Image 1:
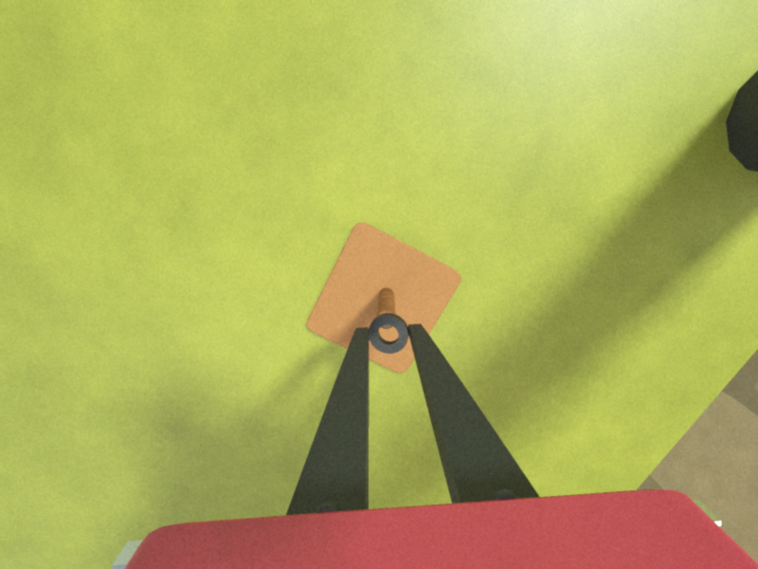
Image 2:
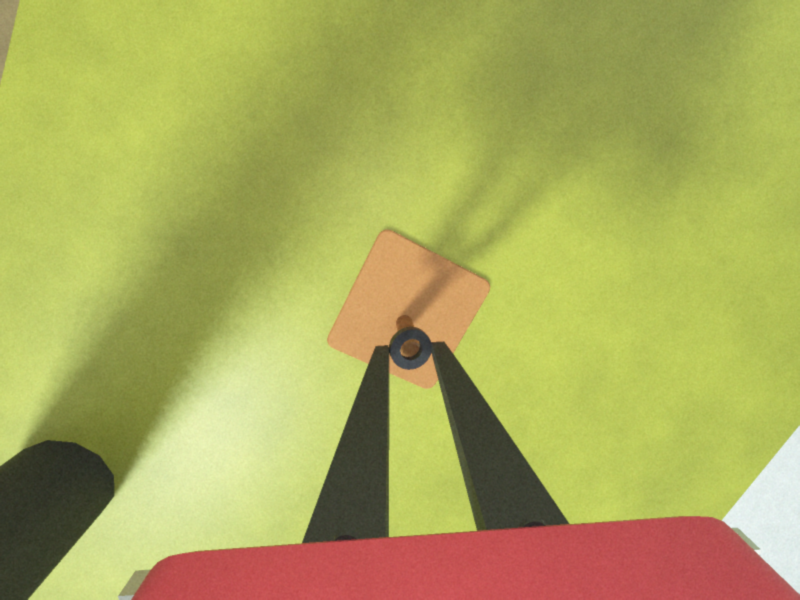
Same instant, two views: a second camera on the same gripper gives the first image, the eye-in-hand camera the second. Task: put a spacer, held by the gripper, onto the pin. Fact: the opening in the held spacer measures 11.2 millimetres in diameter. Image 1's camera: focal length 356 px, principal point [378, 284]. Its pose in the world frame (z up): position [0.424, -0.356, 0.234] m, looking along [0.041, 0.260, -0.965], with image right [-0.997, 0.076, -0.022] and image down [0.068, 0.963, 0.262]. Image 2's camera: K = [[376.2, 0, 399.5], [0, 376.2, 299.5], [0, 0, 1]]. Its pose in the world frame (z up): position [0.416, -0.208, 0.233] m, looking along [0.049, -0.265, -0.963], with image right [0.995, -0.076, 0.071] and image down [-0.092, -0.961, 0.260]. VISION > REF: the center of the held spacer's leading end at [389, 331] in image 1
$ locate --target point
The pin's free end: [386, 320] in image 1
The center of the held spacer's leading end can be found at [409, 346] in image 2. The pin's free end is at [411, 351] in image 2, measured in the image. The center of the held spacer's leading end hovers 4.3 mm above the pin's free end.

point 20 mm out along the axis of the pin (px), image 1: [386, 335]
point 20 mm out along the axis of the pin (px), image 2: [415, 368]
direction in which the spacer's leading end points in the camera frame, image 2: [-0.24, -0.25, 0.94]
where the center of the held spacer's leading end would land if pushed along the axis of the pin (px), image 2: [408, 343]
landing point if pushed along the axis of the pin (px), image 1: [389, 328]
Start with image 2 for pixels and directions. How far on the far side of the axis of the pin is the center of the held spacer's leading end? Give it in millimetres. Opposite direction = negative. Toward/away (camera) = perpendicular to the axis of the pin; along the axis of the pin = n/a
-5.0
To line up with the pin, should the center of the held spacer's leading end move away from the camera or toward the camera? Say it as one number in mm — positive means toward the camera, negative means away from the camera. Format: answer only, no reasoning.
-5.0
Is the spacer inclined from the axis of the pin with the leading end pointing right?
no
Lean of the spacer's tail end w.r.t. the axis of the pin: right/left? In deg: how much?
right, 9 degrees
